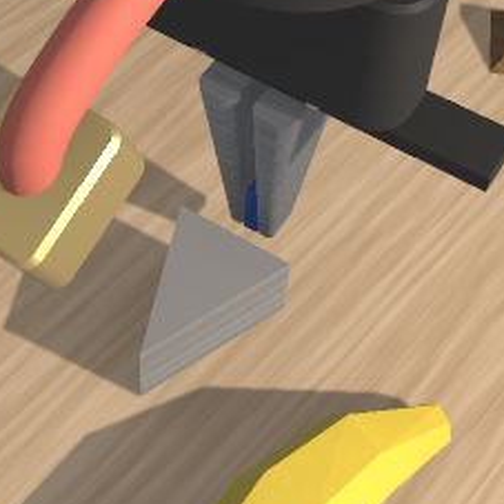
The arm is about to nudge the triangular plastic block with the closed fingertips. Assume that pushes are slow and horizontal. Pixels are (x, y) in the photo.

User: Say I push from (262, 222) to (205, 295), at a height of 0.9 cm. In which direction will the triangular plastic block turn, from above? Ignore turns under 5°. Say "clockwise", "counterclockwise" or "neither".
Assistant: neither
